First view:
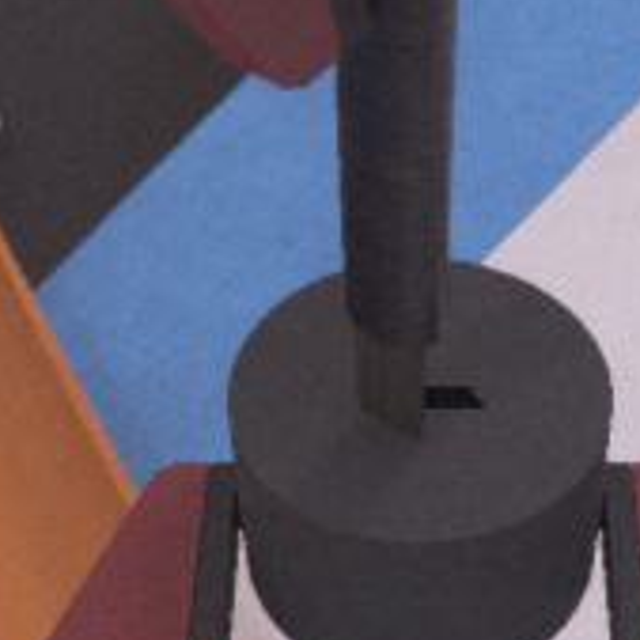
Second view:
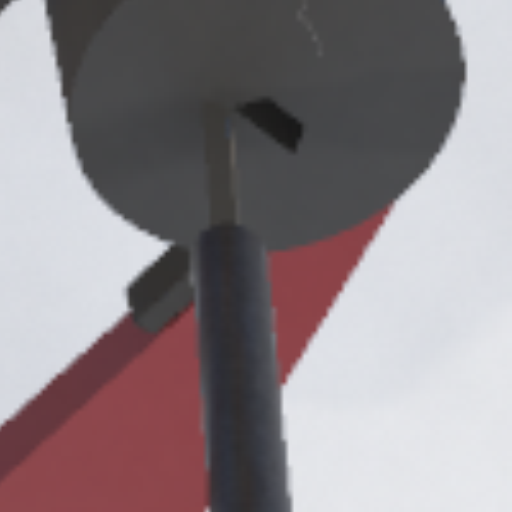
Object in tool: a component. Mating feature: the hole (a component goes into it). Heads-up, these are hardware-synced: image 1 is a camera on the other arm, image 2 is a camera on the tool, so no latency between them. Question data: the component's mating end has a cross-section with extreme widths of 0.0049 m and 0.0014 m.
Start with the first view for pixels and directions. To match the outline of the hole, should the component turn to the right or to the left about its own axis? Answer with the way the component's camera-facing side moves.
Right

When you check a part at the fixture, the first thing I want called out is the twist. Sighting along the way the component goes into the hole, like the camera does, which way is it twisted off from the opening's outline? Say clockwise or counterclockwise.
clockwise

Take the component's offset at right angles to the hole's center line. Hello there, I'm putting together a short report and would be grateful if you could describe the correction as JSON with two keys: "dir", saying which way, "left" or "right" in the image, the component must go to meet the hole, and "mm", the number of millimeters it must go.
{"dir": "right", "mm": 2.9}

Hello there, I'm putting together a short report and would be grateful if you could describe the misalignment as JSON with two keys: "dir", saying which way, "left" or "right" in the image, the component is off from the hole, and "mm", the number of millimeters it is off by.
{"dir": "left", "mm": 2.9}

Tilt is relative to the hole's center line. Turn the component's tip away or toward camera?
toward

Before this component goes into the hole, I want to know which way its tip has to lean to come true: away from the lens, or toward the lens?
Toward the lens

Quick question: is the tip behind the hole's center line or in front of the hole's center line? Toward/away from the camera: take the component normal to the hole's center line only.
In front
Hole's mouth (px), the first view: (441, 398)
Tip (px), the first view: (395, 418)
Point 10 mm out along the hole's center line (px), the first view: (443, 286)
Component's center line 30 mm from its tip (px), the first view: (394, 91)
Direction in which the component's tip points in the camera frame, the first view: [-0.01, 0.59, 0.81]
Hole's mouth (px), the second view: (274, 121)
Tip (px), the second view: (218, 124)
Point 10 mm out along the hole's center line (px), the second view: (305, 223)
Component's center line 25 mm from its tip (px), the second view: (245, 443)
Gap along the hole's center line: 0.05 cm
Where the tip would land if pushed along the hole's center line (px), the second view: (217, 119)
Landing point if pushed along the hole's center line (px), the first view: (395, 424)
